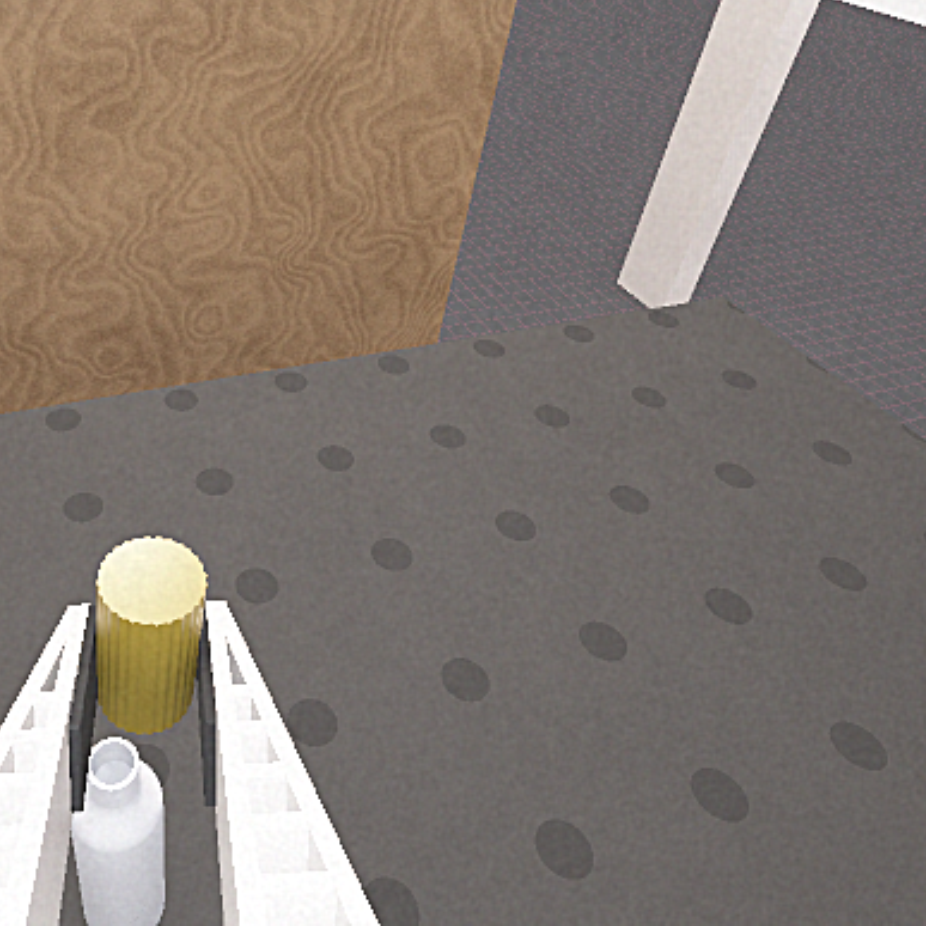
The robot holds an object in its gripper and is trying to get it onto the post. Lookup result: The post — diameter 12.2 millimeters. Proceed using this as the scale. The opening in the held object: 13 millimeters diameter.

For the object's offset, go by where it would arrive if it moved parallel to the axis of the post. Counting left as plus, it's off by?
-7.5 mm
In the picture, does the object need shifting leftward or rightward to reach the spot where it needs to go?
It needs shifting leftward.
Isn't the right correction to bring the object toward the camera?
No
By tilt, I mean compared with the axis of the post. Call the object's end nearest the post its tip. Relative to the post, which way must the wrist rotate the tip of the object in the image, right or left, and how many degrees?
Right, 3 degrees
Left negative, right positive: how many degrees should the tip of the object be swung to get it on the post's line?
3°
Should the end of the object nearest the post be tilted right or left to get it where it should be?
right
